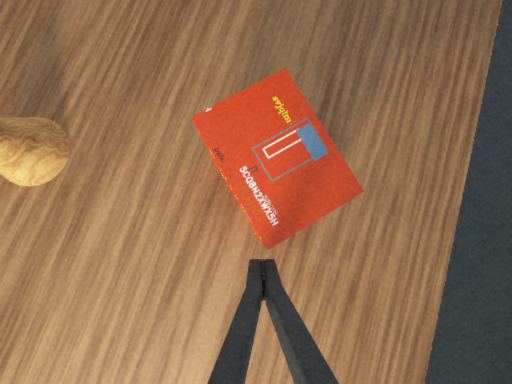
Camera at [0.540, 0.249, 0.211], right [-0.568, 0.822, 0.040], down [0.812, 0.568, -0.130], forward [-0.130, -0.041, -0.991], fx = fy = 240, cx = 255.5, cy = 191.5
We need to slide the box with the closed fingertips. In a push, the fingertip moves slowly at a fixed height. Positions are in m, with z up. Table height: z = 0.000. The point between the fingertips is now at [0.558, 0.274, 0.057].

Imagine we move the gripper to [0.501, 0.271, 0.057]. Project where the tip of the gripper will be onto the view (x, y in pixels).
[306, 192]

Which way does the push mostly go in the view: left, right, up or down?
up

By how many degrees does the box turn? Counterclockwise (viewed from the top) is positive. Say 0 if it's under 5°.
26

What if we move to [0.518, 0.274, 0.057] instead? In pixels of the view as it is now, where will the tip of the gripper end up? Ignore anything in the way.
[296, 216]

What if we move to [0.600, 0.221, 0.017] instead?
[171, 266]

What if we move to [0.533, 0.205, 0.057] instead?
[196, 175]

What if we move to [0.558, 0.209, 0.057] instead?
[177, 209]
